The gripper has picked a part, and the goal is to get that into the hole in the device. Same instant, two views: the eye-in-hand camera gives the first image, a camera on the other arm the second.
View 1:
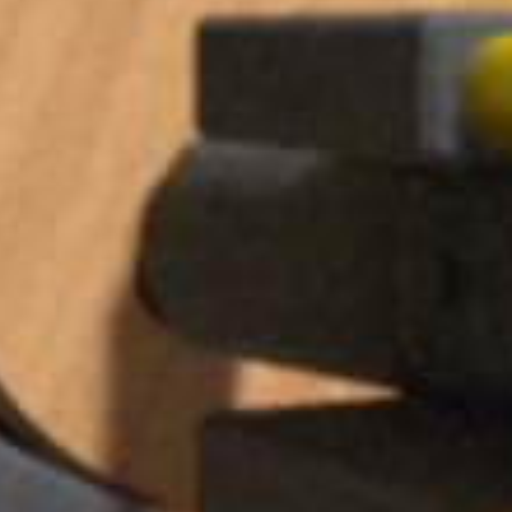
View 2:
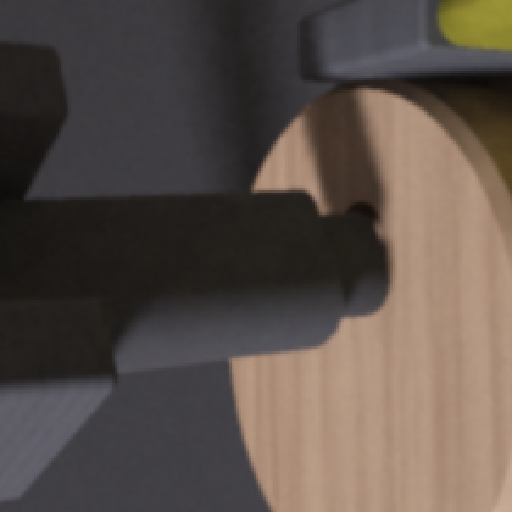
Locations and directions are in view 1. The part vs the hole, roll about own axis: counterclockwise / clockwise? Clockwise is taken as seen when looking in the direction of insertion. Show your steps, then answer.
Across its tip, its midline runs from (186, 307) to (187, 170)
Matched to the hole, that would run from (160, 302) to (212, 176)
So it's rolled about 25° counterclockwise
=> Counterclockwise
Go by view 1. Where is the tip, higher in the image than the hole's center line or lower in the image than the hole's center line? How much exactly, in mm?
Higher, 0.8 mm
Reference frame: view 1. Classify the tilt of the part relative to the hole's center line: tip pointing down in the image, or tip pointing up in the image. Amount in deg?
Down, 2°
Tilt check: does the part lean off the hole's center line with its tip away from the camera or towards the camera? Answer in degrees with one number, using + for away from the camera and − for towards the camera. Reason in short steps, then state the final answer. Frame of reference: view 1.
Tip at (186, 239)
30 mm back along its center line: (422, 264)
If it were straight, that would be at (392, 280)
The difference has a component of 27.1 px away from the camera
At about 15.94 px/mm, that's 27.1 / 15.94 = 1.7 mm
Its tail end leans asin(1.7 / 30) = 3° that way, so its tip points towards the camera
=> -3
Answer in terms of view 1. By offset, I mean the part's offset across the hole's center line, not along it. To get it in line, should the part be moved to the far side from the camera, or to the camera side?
To the far side from the camera, 1.1 mm.
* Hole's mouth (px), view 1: (196, 253)
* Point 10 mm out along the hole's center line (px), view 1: (255, 266)
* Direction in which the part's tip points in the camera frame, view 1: [-0.47, 0.01, 0.88]
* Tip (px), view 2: (365, 263)
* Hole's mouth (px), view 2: (360, 257)
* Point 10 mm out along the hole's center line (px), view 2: (269, 258)
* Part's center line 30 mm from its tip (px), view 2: (46, 289)
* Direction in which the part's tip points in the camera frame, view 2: [0.85, -0.05, 0.52]
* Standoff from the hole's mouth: 0.4 mm
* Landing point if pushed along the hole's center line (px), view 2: (368, 263)
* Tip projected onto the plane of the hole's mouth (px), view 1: (184, 238)
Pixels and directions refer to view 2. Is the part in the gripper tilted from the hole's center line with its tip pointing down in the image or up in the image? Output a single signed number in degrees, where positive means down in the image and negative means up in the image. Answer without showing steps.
-3
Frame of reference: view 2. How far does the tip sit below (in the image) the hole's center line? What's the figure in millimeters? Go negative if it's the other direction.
0.6
